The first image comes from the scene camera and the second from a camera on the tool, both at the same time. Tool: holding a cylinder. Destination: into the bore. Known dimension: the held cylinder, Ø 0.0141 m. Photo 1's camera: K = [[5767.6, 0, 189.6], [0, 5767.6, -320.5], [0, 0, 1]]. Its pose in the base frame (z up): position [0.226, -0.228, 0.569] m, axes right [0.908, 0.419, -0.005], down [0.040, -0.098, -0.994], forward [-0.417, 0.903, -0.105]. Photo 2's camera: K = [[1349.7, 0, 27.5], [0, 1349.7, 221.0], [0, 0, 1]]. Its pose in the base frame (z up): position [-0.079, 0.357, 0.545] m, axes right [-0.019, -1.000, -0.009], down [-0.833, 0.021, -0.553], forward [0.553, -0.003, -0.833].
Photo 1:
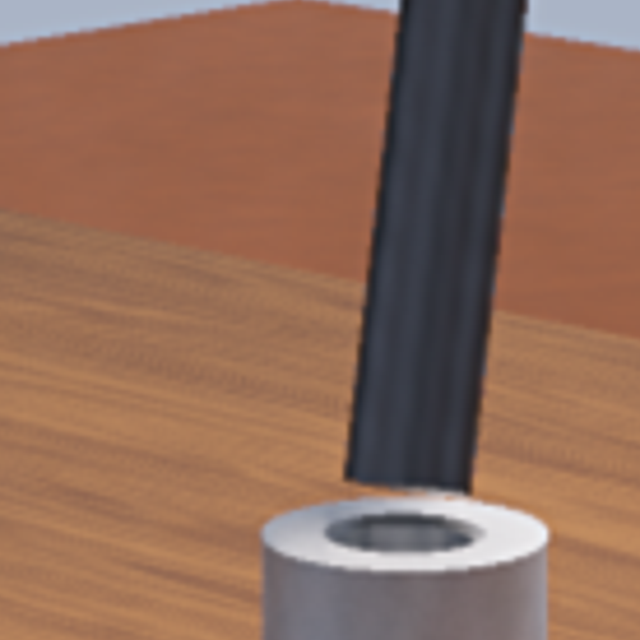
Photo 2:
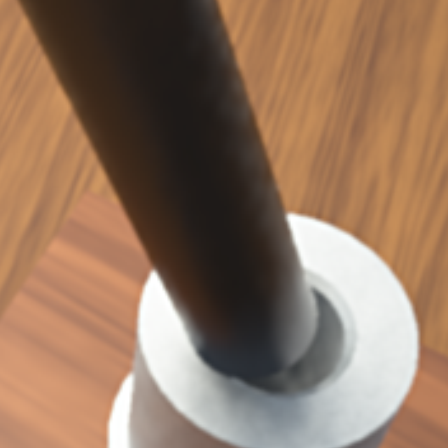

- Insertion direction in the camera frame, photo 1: [0.00, 0.99, 0.11]
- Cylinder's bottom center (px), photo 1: (406, 489)
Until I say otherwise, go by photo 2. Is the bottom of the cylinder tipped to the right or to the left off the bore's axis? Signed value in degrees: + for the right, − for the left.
17
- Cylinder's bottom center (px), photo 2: (251, 320)
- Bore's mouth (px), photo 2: (277, 327)
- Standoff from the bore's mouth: 3.9 mm
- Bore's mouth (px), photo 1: (404, 533)
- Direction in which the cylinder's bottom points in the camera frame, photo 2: [0.32, 0.52, 0.79]
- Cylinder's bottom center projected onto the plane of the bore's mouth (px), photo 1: (406, 524)
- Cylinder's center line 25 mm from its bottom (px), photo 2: (201, 197)
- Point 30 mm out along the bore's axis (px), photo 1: (404, 257)
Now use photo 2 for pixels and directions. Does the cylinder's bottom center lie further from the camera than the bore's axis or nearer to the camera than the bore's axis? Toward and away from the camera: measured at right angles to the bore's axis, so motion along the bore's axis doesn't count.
Nearer
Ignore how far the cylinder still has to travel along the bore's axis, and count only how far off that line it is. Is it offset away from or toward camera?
Toward
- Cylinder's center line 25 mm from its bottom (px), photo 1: (433, 258)
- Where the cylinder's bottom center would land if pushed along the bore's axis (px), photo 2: (247, 337)
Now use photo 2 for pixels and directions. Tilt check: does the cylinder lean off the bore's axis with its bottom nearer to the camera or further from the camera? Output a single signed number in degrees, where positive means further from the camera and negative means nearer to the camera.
7
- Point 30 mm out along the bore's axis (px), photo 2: (325, 169)
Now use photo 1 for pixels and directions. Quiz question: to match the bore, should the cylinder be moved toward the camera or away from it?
Toward it
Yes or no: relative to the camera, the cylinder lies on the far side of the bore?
Yes
